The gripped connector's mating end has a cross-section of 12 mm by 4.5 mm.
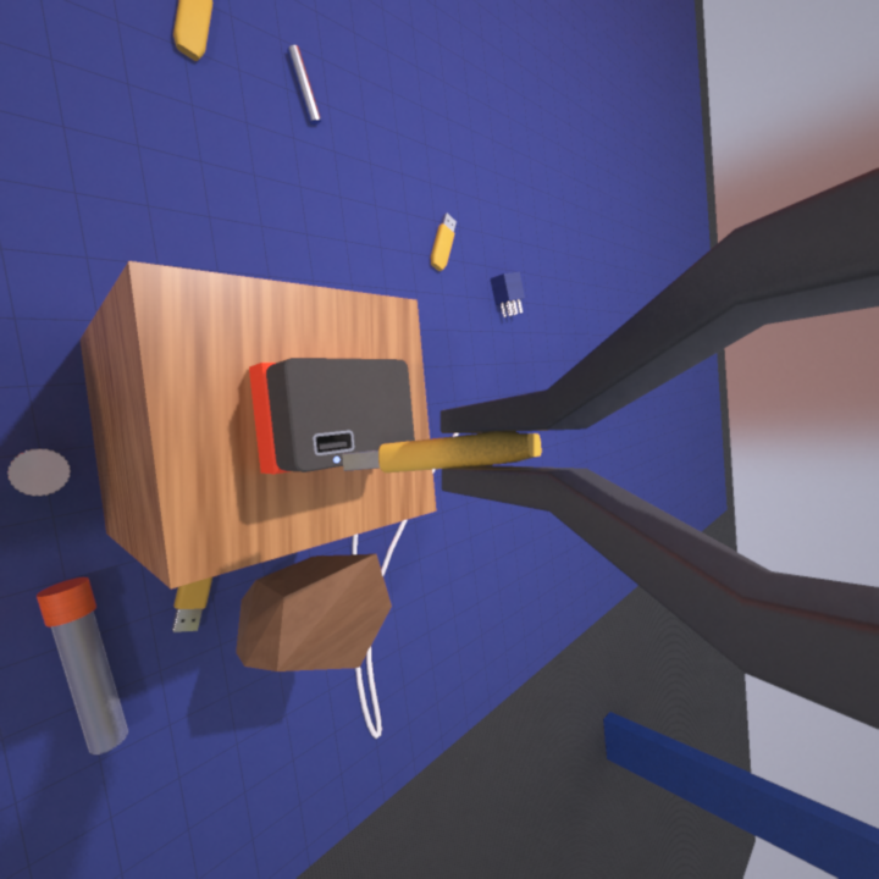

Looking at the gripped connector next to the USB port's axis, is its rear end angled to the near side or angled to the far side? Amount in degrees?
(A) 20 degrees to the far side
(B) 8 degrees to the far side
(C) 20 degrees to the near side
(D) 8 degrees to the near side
A

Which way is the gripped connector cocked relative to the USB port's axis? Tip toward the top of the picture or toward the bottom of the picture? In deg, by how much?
5 degrees down

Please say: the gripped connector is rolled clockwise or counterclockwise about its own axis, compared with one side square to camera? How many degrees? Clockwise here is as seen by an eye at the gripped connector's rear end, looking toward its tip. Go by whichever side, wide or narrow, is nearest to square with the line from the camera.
1 degree clockwise

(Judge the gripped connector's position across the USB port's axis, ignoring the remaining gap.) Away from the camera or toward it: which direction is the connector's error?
Toward the camera.

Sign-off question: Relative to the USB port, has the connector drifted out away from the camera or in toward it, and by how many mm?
In toward the camera, 6.3 mm

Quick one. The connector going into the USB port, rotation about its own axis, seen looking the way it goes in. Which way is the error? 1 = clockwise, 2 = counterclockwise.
1

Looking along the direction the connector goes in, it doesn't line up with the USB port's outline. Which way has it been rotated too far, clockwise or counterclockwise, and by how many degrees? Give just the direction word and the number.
clockwise 5
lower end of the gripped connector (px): [356, 461]
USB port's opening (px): [334, 442]
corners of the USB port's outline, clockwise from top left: [315, 436], [350, 432], [352, 448], [317, 453]
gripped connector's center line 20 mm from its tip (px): [421, 455]
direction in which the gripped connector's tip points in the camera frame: [-0.89, 0.10, 0.44]
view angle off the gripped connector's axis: 53 degrees
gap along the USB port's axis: 22.3 mm
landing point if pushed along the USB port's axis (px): [316, 460]
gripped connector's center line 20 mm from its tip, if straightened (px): [403, 463]
